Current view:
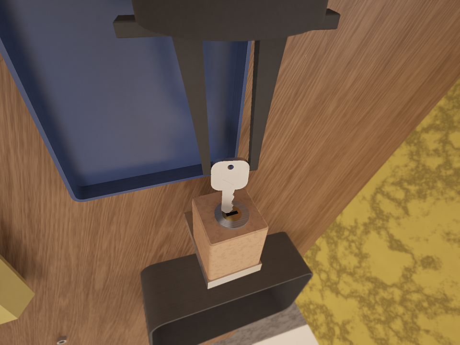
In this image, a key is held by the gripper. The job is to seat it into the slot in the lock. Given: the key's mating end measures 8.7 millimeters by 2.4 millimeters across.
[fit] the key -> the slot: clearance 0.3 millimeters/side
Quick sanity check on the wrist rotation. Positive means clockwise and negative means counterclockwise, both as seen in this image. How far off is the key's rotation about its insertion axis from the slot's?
13°

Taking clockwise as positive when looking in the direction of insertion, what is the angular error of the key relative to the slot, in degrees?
13°

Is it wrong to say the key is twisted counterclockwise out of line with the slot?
Yes

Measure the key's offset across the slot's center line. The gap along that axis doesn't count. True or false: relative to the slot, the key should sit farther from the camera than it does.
True

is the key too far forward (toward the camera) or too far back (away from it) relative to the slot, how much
too far forward, 1.6 mm

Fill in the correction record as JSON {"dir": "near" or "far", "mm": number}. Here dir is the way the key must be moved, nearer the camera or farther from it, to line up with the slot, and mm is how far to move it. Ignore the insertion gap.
{"dir": "far", "mm": 1.6}

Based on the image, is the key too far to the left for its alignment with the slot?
Yes

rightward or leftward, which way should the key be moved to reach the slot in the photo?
rightward

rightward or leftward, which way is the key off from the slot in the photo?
leftward

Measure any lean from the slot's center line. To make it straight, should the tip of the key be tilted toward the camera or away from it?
The tip should be tilted 2° away from the camera.

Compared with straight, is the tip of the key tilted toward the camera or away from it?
The tip is tilted 2° toward the camera.
